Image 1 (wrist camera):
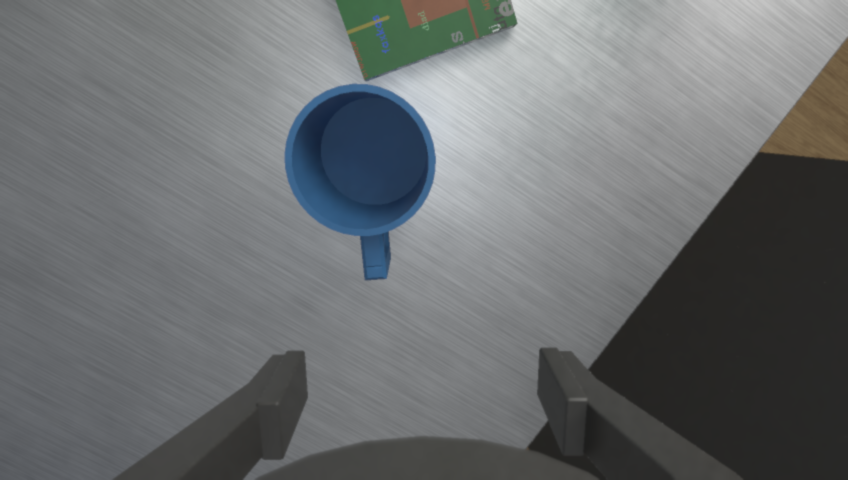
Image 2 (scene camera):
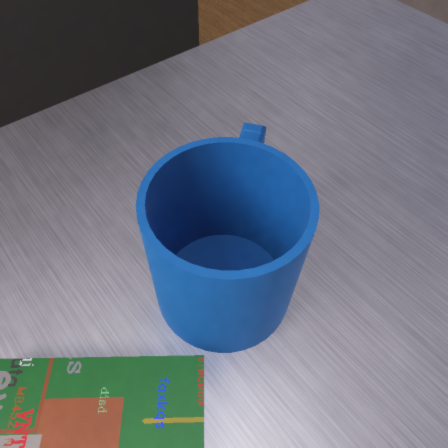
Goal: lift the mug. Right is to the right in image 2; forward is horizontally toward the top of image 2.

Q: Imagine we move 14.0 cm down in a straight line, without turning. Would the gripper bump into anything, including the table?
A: No.
